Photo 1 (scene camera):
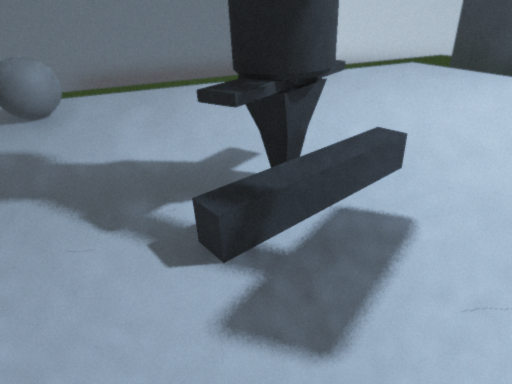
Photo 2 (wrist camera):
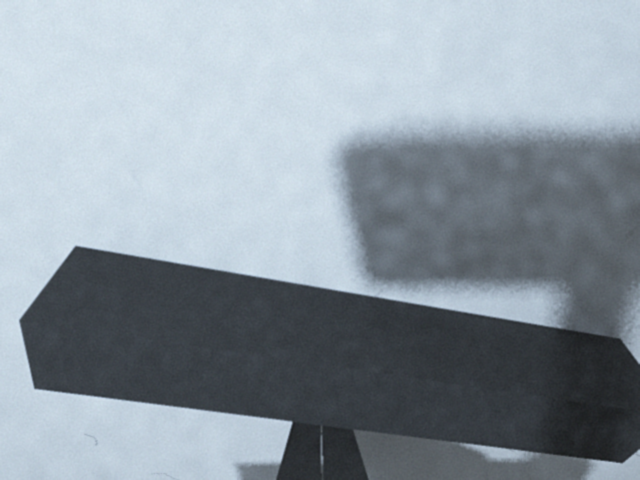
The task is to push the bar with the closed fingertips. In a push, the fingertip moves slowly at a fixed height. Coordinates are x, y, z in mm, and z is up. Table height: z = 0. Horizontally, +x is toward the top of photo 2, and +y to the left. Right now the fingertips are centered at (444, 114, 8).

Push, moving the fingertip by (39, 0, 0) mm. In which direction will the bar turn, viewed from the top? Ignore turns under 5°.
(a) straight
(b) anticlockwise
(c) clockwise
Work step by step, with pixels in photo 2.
The push goes from (321, 416) to (319, 319).
In photo 2, it goes mostly up.
The center of mass is at (364, 360). Projected to the push's height, it's at (363, 348).
The push's line passes left of the center of mass.
Pushing up, left of the center of mass, turns it clockwise.
Answer: c

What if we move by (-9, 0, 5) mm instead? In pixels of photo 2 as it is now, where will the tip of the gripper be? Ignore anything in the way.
(321, 449)
